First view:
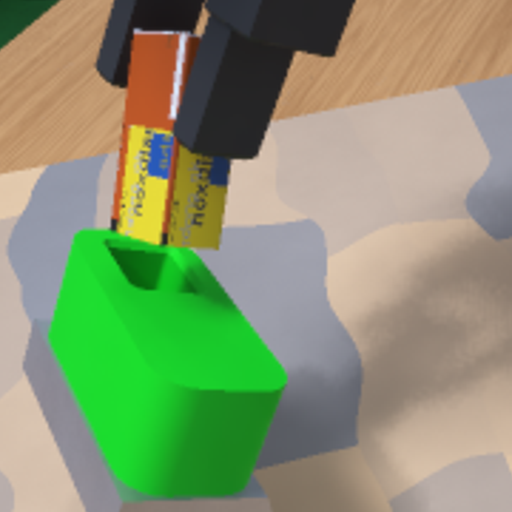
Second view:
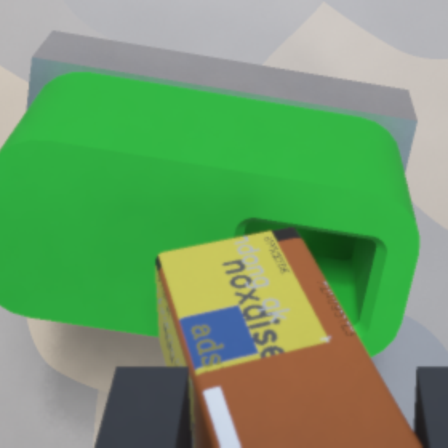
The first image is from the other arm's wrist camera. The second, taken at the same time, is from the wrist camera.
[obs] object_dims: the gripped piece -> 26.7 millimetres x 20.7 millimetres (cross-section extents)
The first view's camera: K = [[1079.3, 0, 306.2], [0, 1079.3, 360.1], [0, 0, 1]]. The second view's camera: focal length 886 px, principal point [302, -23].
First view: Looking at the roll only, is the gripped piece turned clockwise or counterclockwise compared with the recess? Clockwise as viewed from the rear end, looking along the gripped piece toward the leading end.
counterclockwise

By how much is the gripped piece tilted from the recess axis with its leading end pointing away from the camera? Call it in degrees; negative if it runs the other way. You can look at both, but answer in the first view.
-17

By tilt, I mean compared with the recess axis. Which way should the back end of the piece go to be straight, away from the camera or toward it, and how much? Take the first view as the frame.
Toward the camera, 17 degrees.

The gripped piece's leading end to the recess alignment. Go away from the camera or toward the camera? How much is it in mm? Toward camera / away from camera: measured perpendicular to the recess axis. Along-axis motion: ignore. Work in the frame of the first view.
away, 17.2 mm

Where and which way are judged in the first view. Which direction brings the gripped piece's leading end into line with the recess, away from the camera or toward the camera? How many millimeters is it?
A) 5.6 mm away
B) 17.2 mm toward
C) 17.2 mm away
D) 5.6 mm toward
C

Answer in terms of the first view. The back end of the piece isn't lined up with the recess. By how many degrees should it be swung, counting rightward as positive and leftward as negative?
+9°

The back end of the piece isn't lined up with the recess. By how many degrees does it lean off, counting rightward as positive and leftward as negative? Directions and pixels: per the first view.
-9°

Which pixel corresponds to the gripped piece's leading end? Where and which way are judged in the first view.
[164, 240]

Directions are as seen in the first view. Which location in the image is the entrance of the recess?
[155, 265]

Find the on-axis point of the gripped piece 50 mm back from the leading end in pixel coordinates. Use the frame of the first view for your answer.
[187, 59]

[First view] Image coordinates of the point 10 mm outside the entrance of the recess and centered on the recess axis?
[163, 236]

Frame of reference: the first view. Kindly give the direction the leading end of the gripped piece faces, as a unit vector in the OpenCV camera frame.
[-0.15, 0.97, 0.19]

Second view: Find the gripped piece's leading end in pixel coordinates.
[229, 286]

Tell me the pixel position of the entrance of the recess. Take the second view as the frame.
[303, 280]

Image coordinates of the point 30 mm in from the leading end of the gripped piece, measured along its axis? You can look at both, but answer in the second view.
[278, 406]

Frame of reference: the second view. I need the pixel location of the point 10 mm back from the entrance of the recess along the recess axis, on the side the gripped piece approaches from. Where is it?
[303, 311]

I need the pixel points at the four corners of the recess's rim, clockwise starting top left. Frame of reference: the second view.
[246, 225], [379, 246], [358, 333], [229, 313]

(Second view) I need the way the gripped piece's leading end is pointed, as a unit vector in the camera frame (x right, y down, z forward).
[-0.33, -0.31, 0.89]

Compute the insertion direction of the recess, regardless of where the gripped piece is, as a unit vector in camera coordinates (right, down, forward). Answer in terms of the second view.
[-0.01, -0.28, 0.96]

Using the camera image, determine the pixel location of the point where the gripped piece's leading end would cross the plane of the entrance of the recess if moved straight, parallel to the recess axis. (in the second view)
[235, 237]

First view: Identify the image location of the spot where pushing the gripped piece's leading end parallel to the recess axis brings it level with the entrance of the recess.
[149, 289]

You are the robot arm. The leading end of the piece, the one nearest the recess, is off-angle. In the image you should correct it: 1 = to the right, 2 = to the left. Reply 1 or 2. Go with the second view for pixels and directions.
1

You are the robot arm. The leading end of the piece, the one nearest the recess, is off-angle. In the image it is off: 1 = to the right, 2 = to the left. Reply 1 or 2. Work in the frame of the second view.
2

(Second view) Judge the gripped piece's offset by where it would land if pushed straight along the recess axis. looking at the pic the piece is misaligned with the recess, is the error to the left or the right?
to the left
